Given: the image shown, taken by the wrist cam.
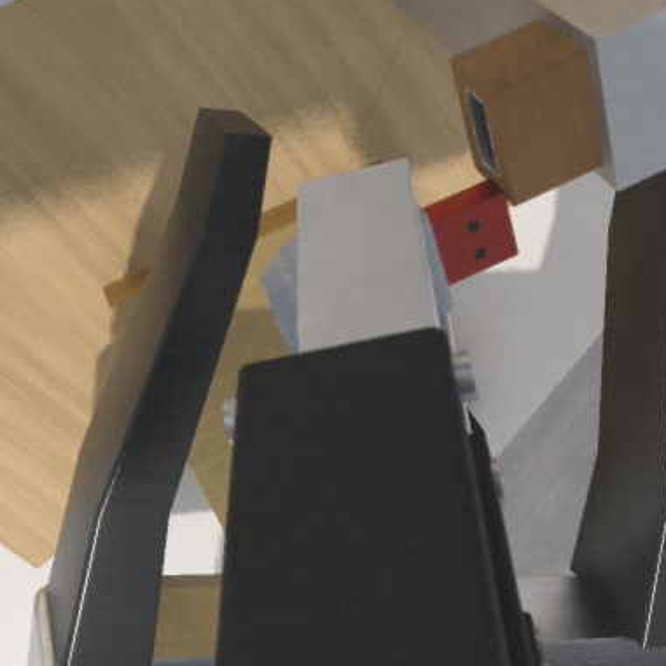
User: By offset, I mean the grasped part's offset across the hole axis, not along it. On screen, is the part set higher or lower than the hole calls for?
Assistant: lower
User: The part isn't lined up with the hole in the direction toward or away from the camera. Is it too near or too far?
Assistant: Too far
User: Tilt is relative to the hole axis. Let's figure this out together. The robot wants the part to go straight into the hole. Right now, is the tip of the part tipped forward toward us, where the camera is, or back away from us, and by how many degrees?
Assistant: Forward toward us, 2 degrees.
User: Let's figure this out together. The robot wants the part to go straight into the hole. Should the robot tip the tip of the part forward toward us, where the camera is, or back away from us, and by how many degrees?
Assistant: Back away from us, 2 degrees.
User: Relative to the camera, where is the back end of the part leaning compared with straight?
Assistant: Away from the camera
